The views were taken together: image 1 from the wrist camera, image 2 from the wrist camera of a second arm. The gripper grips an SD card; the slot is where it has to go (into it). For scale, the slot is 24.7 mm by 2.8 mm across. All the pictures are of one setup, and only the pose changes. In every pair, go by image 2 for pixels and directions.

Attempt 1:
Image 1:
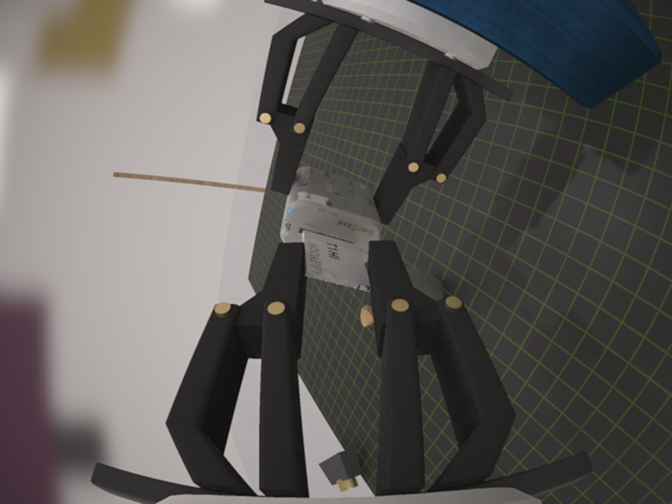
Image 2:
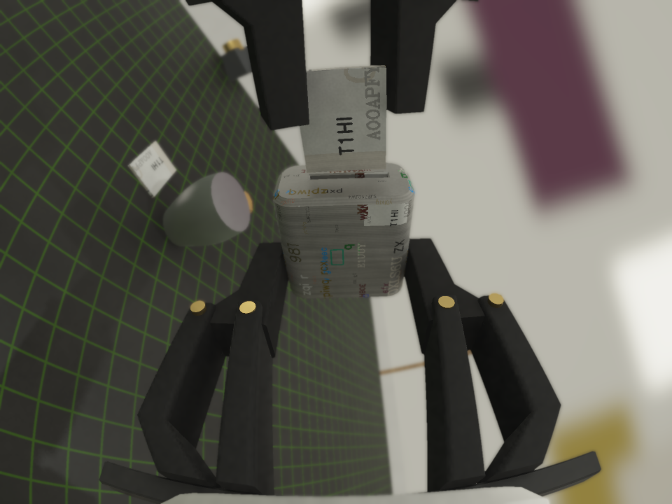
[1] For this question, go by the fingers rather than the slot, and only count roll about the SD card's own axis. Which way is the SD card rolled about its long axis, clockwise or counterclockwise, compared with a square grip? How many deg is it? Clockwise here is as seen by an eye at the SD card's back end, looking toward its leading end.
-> Clockwise, 22 degrees
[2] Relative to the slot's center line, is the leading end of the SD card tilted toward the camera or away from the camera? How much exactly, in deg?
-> Away, 6 degrees
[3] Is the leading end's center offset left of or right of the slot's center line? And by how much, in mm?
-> Left, 1 mm
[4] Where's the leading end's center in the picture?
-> [346, 169]

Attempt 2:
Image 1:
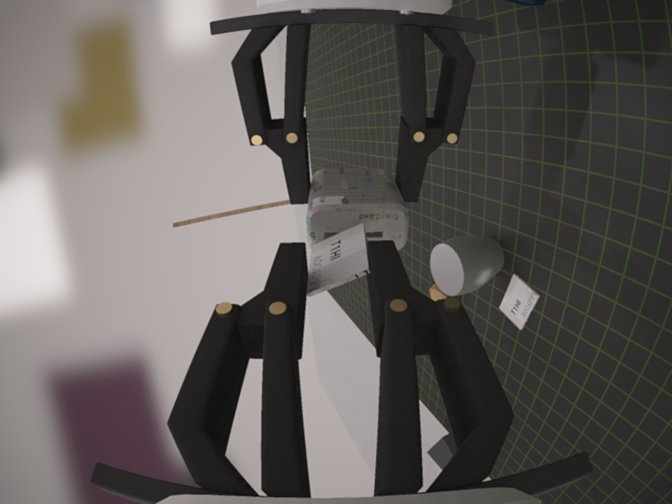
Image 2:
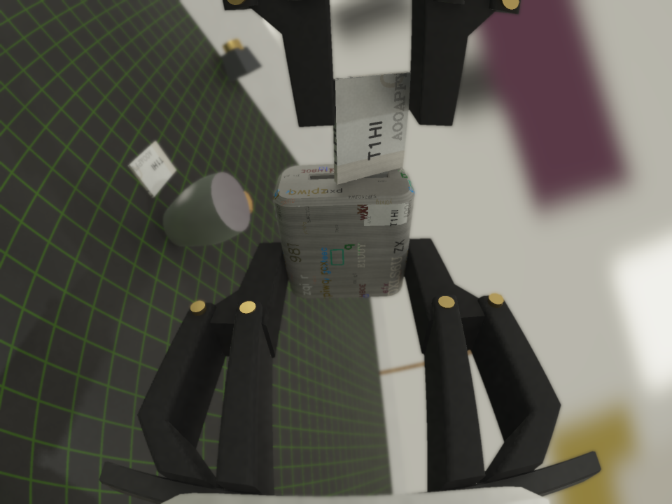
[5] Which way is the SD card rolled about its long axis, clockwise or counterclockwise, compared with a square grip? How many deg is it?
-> Counterclockwise, 26 degrees
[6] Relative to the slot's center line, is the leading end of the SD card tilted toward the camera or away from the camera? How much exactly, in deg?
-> Away, 2 degrees
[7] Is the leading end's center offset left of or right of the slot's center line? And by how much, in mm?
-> Right, 7 mm
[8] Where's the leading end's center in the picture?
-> [370, 174]

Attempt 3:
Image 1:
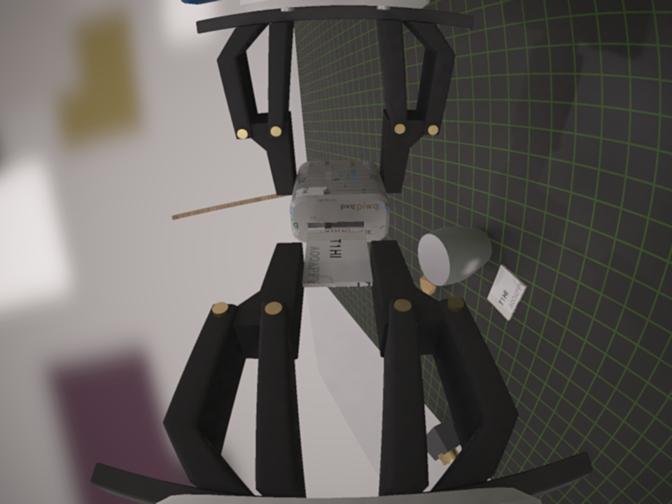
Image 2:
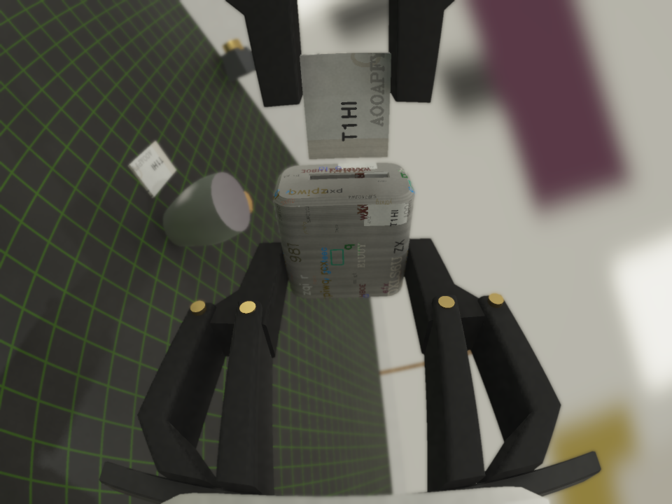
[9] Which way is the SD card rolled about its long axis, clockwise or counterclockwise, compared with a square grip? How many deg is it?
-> 0 degrees
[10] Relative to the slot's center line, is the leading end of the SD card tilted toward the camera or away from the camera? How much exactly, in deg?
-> 0 degrees
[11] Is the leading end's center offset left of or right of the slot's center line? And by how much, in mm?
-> 0 mm
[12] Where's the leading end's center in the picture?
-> [348, 157]

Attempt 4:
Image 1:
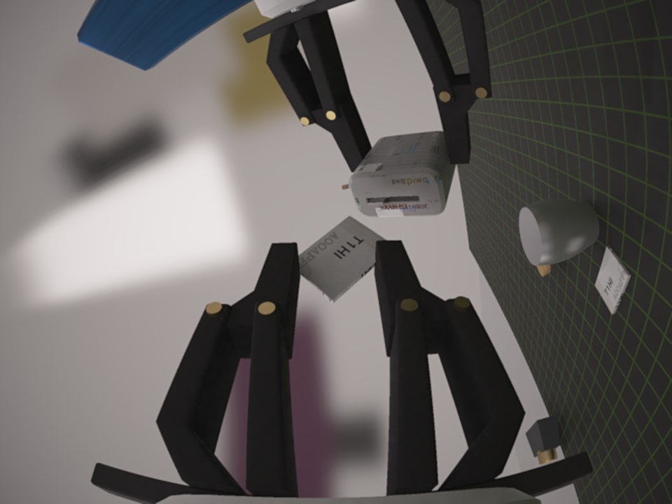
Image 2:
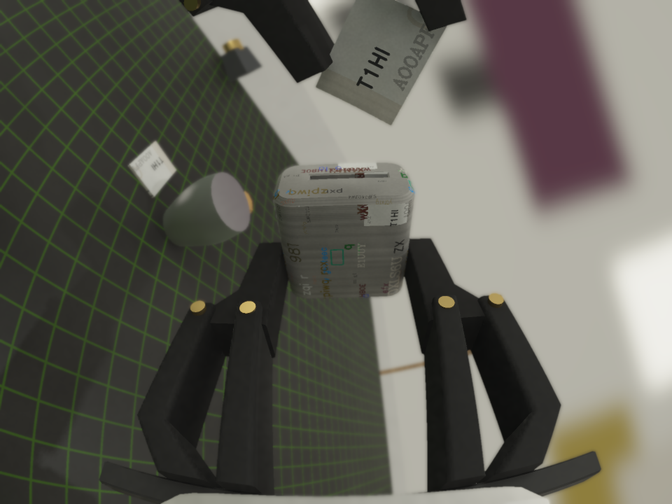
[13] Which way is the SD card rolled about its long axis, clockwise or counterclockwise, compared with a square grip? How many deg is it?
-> Counterclockwise, 10 degrees
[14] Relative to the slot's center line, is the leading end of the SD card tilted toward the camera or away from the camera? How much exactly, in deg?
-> Toward, 2 degrees
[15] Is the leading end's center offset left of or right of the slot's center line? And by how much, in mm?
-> Right, 2 mm
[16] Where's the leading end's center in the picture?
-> [353, 105]

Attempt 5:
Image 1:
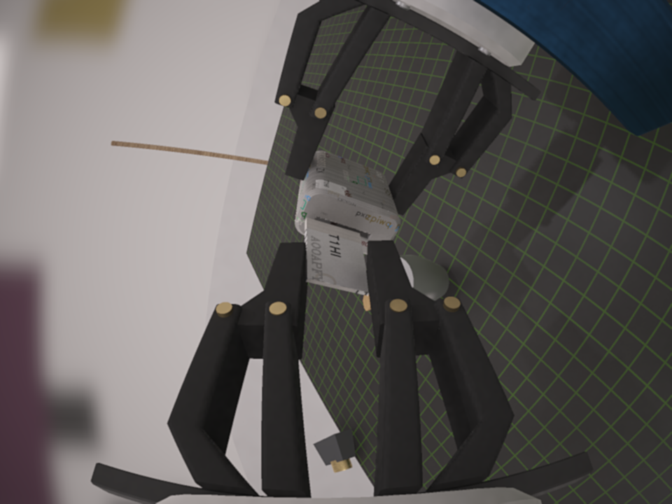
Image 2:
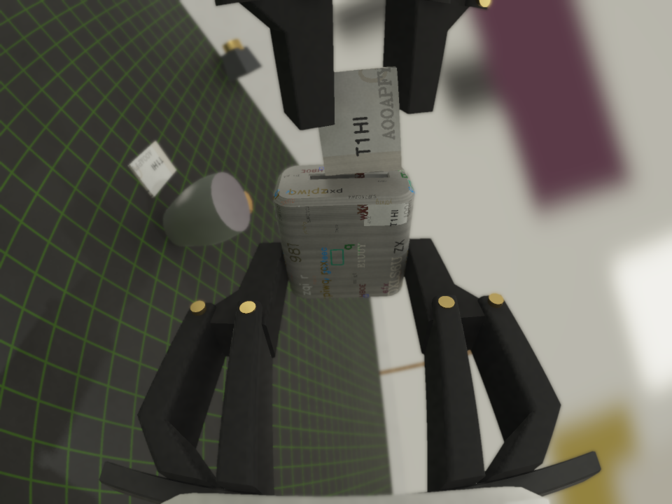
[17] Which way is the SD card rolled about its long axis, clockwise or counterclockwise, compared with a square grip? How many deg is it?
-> Clockwise, 26 degrees
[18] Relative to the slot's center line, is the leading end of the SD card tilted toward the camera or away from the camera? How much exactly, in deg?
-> Toward, 5 degrees
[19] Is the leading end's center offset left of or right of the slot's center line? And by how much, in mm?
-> Right, 5 mm
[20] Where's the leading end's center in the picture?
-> [363, 171]

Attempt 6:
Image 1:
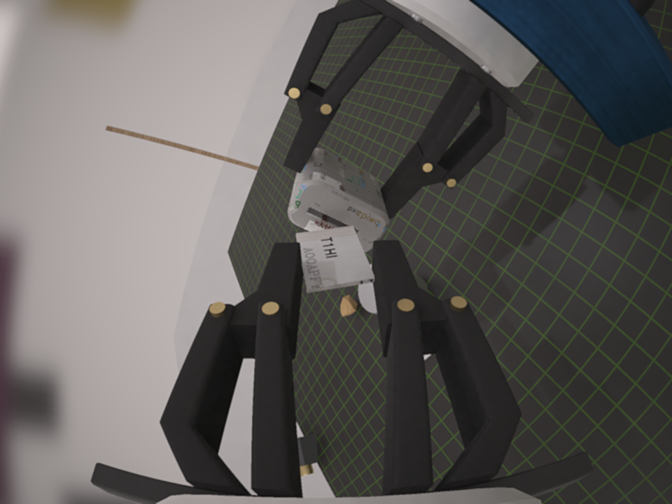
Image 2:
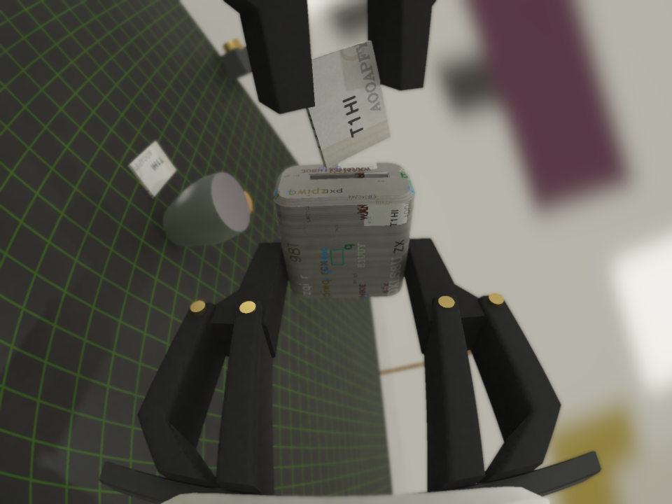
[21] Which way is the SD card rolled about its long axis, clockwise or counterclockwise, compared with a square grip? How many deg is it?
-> 0 degrees
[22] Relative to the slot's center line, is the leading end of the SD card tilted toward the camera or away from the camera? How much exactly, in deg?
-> Away, 3 degrees
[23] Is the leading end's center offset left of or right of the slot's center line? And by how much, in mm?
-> Right, 3 mm
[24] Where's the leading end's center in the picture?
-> [358, 151]
